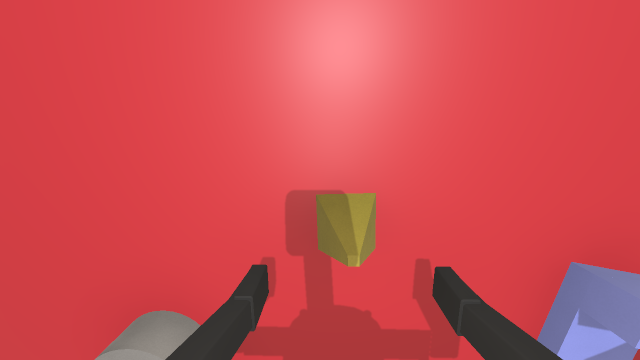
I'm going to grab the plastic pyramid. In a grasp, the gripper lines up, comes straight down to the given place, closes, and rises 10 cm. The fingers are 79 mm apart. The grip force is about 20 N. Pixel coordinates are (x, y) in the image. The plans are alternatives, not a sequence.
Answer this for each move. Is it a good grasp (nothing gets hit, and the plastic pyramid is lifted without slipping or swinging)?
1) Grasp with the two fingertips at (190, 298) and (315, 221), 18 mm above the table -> No
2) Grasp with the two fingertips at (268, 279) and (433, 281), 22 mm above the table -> No
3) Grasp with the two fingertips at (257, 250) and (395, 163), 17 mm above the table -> No
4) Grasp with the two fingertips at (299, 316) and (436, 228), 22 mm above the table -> No
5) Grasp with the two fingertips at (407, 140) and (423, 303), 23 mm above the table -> No
